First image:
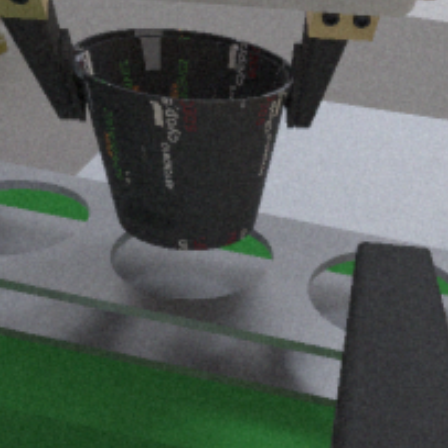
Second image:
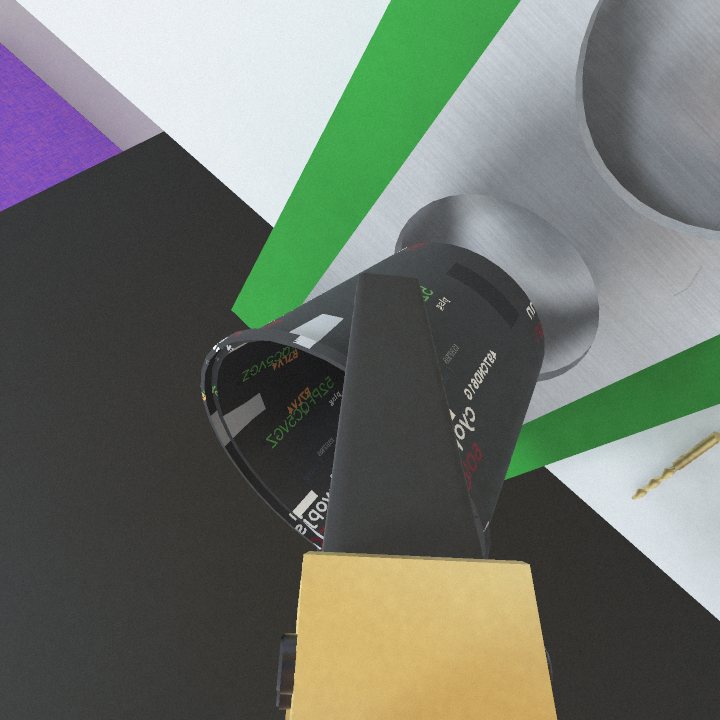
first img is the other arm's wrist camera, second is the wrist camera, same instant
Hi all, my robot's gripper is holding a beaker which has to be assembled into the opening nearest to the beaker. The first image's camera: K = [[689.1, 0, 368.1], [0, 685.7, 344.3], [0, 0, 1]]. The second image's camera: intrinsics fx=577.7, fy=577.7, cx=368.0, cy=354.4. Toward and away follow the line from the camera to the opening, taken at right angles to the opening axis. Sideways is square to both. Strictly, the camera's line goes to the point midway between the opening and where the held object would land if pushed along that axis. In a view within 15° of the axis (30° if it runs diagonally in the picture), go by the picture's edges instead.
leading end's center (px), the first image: [188, 215]

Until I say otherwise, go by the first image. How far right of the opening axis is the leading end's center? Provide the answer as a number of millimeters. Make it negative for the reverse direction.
-1.3

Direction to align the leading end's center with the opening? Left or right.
right
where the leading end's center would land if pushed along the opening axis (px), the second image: [478, 297]
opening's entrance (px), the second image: [486, 297]
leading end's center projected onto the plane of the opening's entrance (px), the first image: [189, 250]

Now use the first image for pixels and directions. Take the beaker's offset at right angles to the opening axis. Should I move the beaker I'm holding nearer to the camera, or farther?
I should move it nearer.

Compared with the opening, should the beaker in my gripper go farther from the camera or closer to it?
It should go closer to the camera.

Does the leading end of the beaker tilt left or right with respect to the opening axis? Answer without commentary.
left
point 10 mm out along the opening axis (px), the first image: [192, 228]
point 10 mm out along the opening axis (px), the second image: [469, 319]
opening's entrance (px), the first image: [193, 253]
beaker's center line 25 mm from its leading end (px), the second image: [401, 389]
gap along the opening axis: 14.1 mm
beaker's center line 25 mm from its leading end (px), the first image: [187, 147]
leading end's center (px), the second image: [452, 327]
